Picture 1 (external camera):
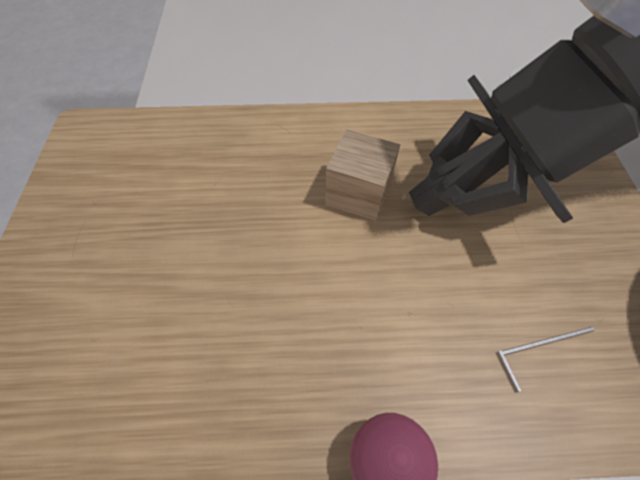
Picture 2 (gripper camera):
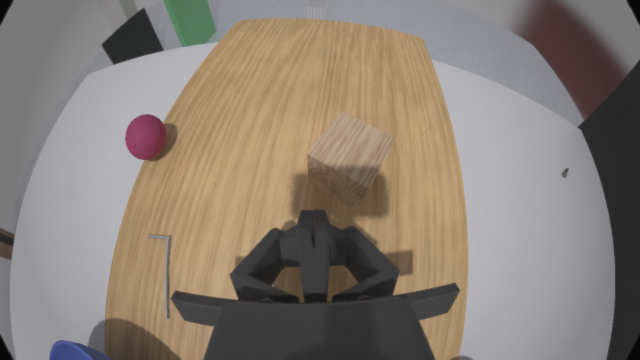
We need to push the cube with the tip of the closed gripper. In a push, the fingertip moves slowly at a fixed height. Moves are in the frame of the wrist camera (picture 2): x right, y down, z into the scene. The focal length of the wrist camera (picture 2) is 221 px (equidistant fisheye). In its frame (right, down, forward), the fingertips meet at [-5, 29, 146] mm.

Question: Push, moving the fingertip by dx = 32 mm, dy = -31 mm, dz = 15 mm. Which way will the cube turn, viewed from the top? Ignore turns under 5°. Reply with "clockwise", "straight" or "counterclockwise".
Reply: counterclockwise
